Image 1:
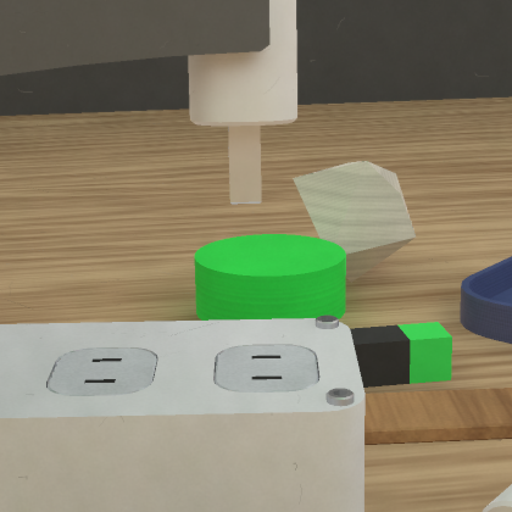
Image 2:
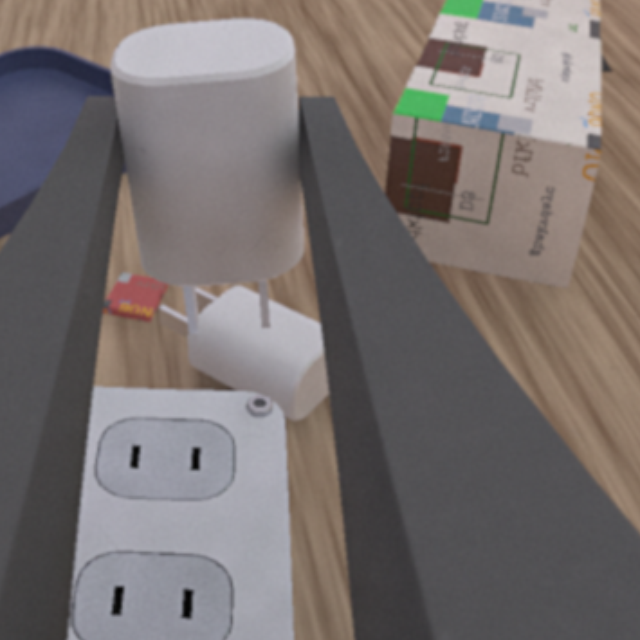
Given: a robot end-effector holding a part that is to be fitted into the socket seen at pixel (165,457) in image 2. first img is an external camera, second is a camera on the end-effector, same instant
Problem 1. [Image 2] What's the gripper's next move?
Swing the part's rear end 5° right, pivoting on its tip. Move the part 12.7 mm left and 4.5 mm farther from the camera. Then push it straight in.
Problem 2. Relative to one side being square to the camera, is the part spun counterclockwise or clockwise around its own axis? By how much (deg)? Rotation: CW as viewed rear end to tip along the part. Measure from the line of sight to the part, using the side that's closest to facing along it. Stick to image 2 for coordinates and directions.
3° clockwise
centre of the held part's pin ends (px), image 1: (245, 198)
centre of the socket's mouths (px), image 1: (266, 367)
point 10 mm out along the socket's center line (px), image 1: (265, 325)
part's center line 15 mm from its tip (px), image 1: (243, 126)
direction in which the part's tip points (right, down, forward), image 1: [0.02, 0.99, 0.16]
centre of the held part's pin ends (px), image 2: (229, 320)
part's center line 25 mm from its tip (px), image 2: (217, 204)
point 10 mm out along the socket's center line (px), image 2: (163, 426)
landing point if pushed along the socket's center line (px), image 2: (226, 472)
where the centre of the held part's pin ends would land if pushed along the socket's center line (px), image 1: (249, 389)
